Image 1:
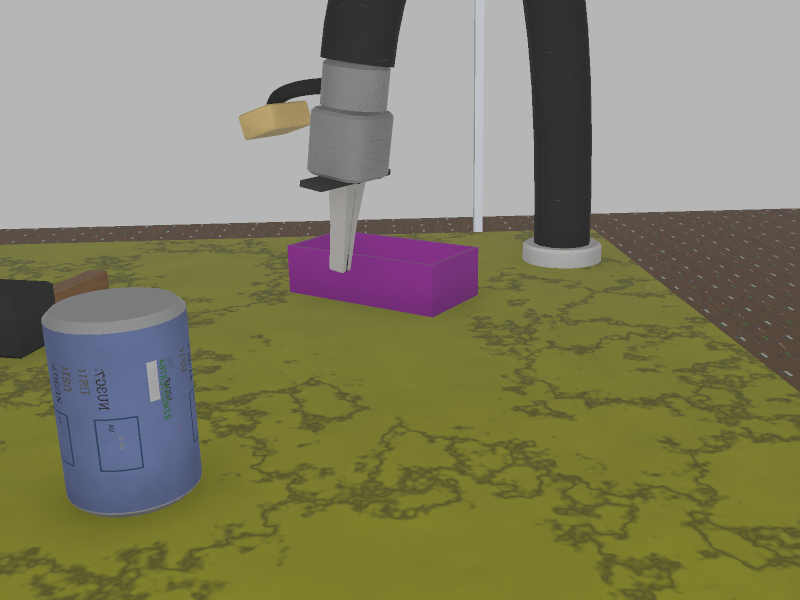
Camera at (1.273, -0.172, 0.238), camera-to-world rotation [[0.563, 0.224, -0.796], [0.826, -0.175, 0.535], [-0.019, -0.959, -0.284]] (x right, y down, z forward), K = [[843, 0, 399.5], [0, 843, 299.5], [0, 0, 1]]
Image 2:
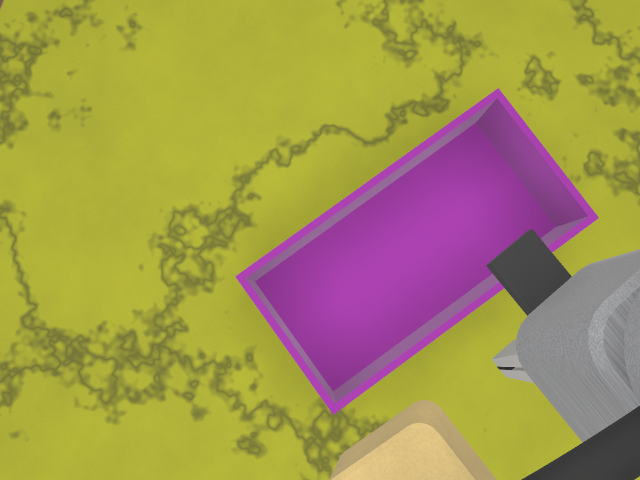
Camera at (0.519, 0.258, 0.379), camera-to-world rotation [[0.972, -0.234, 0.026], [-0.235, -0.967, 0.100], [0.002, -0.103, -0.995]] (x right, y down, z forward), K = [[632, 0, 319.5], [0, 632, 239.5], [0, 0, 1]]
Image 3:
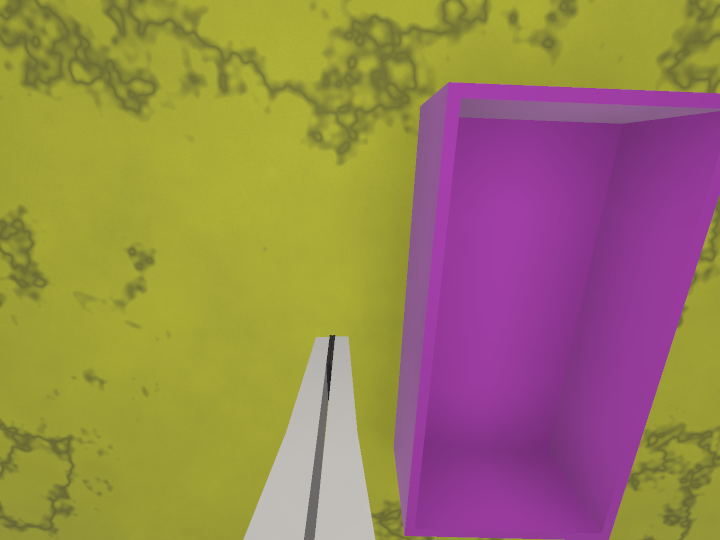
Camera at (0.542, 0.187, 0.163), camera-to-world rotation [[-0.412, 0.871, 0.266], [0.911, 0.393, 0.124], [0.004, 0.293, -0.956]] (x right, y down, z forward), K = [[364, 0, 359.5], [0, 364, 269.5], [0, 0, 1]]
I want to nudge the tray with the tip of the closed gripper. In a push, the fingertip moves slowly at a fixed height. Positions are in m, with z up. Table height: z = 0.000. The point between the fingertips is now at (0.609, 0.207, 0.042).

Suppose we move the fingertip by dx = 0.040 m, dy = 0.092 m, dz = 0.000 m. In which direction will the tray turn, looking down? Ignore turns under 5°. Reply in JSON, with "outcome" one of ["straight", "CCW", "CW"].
{"outcome": "CCW"}

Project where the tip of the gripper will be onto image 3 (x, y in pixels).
(492, 503)

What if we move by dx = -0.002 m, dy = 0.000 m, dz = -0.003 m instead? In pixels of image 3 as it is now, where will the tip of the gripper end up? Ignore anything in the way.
(336, 342)

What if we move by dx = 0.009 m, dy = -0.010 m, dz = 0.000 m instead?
(300, 360)

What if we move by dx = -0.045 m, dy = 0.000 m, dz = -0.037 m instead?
(378, 226)

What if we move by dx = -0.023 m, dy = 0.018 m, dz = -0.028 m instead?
(395, 292)

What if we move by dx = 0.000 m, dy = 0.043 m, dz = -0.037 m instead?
(419, 345)
